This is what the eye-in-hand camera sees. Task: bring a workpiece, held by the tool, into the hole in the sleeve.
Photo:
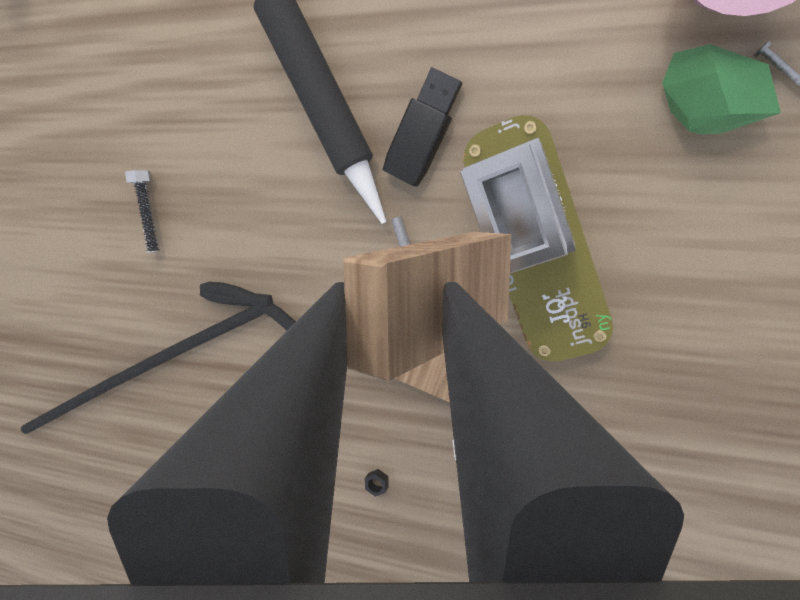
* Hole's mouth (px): (512, 213)
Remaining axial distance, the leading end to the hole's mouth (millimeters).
Unclear when looking along the axis: roughly 4 to 19 mm. A look from the side would settle it.
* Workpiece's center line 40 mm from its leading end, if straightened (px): (463, 314)
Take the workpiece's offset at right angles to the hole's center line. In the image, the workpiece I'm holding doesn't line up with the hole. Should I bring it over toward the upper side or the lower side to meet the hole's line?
upper
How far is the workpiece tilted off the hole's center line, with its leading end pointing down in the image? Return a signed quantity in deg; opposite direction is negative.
-1
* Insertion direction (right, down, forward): [0.29, -0.22, 0.93]
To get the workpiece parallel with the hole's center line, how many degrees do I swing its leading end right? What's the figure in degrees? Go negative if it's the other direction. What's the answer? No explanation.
-20
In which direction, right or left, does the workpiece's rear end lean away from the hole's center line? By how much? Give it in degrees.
Left, 20°
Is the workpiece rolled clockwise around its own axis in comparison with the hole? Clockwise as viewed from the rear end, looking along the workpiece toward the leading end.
Yes
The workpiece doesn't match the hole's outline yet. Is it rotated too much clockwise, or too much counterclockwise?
It's rotated too much clockwise.
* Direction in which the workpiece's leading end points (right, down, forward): [0.60, -0.20, 0.77]
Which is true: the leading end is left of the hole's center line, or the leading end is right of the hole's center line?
Left
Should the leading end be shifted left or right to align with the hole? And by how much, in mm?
Right, 2.9 mm
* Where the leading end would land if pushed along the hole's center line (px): (499, 265)
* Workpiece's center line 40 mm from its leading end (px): (393, 309)
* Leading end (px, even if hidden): (492, 275)
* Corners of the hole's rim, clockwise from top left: (481, 181), (518, 167), (544, 244), (507, 257)
